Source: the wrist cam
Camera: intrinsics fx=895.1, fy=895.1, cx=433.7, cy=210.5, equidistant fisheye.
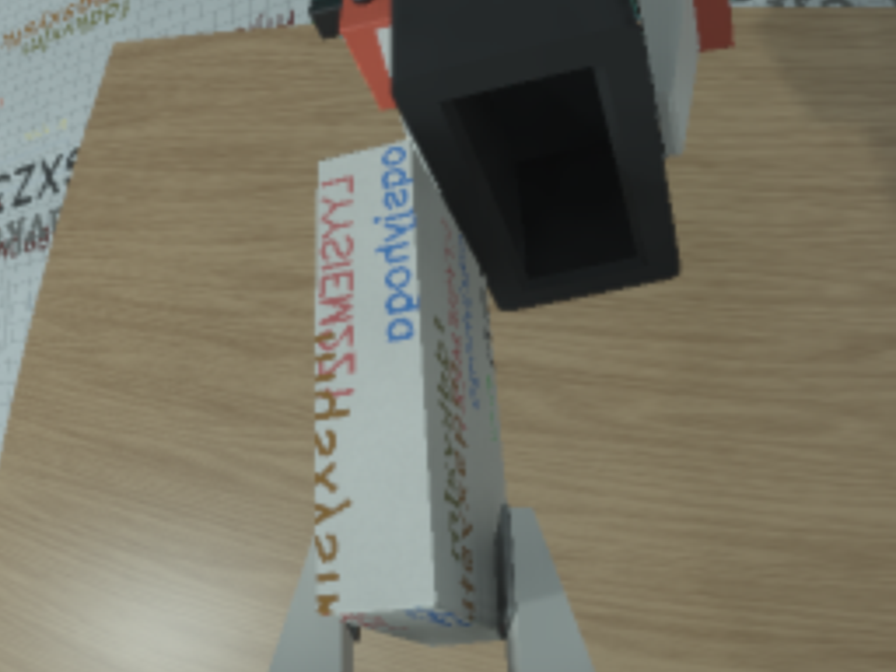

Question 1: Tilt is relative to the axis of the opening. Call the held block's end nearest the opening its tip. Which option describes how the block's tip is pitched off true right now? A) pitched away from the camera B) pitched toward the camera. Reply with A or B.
B
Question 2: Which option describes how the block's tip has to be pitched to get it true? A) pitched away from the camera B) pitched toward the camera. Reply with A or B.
A
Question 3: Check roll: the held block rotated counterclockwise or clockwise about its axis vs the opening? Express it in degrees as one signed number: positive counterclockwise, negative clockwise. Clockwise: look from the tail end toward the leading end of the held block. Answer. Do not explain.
0
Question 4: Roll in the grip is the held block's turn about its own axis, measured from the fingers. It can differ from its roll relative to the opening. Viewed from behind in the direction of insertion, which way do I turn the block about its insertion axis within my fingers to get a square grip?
Clockwise
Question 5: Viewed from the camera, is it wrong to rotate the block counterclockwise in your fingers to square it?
Yes
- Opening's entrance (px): (557, 194)
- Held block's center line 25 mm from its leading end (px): (418, 373)
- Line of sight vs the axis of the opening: 52 degrees
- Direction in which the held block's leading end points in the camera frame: [-0.06, -0.83, 0.56]
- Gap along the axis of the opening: 0.0031 m
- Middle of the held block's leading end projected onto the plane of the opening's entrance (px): (410, 209)
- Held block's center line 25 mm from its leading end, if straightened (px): (413, 368)
